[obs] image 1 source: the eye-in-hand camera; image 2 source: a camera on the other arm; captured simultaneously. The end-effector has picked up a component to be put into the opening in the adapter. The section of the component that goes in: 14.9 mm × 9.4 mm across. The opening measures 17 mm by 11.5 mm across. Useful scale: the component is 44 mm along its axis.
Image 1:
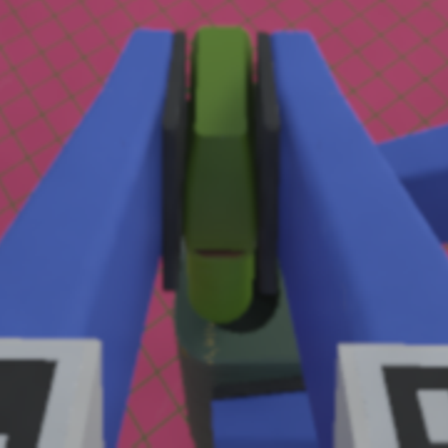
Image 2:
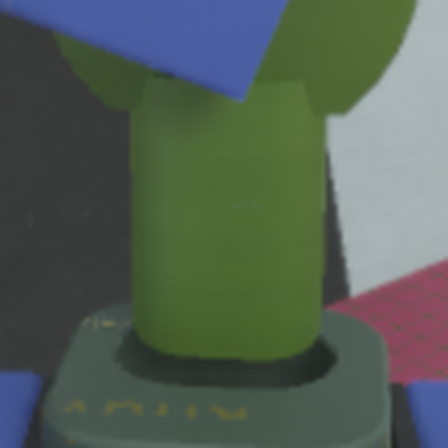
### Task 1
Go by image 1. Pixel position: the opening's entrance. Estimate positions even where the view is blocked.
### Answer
[240, 277]

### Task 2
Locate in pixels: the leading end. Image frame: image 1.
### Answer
[219, 276]

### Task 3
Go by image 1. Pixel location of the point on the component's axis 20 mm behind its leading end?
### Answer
[220, 195]

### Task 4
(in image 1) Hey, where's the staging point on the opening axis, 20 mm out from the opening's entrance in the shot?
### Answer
[234, 195]

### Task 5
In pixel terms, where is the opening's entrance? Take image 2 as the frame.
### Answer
[224, 352]

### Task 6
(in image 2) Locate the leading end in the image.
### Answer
[226, 330]

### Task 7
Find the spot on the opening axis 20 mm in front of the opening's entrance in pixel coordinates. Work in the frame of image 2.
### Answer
[228, 104]

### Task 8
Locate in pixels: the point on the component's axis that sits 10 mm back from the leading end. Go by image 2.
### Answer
[227, 214]

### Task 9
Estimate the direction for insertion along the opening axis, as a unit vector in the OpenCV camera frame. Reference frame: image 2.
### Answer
[-0.01, 0.97, 0.26]

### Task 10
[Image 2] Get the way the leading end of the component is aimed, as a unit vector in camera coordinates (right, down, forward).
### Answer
[-0.01, 0.95, 0.32]

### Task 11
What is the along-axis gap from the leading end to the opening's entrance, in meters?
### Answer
0.000

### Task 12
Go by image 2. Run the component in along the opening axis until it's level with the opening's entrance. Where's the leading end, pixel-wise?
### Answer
[226, 335]

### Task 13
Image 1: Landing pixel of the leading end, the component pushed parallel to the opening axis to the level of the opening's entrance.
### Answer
[219, 278]

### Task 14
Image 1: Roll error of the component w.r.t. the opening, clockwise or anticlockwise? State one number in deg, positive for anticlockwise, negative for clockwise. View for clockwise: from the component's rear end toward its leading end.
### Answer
0

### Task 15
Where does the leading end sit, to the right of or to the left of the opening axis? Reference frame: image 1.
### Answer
Left

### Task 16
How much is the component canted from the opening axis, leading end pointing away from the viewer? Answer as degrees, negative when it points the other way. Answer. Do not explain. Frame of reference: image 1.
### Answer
0

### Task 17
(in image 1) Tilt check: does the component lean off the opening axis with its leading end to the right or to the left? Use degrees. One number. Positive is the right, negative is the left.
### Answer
-3

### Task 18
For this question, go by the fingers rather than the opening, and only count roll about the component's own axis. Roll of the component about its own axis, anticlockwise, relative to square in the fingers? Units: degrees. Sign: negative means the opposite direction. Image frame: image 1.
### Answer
0
